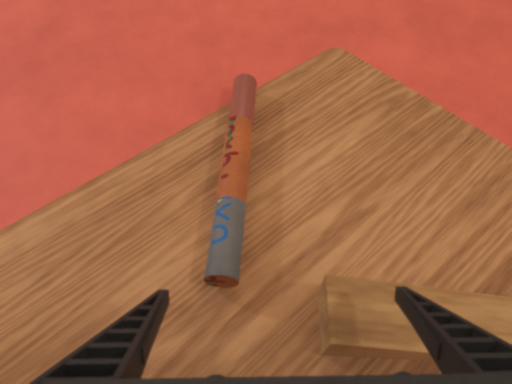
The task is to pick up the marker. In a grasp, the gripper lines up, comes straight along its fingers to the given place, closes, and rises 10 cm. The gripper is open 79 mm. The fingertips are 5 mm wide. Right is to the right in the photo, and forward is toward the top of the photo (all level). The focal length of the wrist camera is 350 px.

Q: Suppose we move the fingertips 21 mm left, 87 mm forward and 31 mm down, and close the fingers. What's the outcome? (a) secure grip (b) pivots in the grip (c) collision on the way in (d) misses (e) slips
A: a
